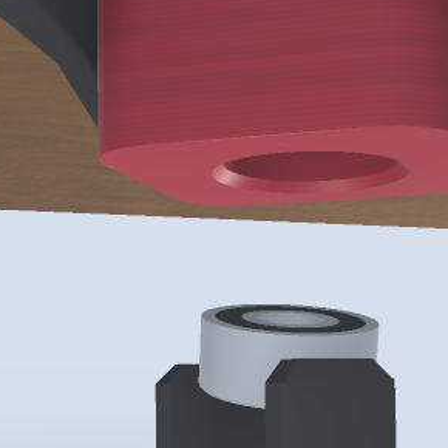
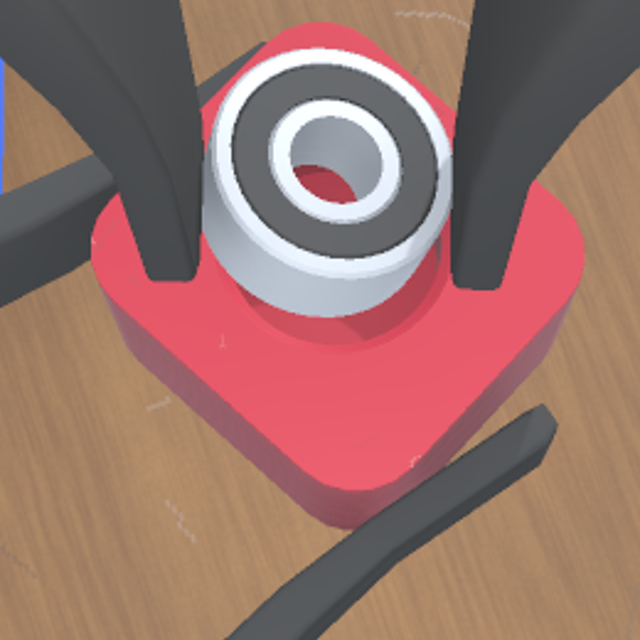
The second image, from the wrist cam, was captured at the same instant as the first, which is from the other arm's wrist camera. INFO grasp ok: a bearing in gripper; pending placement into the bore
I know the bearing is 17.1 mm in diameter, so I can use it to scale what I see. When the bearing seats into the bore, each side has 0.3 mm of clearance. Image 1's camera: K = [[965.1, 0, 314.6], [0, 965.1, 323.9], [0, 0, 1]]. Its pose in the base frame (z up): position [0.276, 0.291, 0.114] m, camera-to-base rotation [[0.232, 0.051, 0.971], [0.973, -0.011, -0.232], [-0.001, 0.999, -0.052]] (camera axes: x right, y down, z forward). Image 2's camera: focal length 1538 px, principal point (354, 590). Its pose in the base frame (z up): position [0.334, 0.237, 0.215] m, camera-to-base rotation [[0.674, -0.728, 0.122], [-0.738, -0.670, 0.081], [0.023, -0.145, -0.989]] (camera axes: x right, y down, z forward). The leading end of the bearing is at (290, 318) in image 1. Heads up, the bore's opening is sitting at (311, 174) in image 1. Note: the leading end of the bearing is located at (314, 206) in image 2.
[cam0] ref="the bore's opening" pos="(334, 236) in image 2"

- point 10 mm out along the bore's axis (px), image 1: (313, 273)
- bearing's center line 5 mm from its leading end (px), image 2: (330, 173)
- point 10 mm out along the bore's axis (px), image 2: (334, 185)
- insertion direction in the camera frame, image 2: [-0.01, 0.16, 0.99]
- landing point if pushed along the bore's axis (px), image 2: (317, 279)
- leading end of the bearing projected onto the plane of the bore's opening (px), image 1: (287, 167)
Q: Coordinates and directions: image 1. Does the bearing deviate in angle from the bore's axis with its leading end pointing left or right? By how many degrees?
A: right, 4°
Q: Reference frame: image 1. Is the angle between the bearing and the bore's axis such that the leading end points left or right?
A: right
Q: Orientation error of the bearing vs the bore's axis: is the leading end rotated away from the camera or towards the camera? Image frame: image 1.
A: towards
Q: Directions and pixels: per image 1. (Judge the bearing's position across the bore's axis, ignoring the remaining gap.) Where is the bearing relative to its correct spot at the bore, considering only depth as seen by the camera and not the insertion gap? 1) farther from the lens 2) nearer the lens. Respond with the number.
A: 2
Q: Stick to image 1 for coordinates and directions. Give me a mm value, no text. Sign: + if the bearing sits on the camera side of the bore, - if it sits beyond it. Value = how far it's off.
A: 3.2
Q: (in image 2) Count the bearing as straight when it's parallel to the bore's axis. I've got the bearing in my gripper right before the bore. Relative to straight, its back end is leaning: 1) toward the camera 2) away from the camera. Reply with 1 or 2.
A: 2
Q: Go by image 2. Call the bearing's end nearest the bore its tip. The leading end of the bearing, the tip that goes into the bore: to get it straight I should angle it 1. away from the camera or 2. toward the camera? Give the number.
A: 1
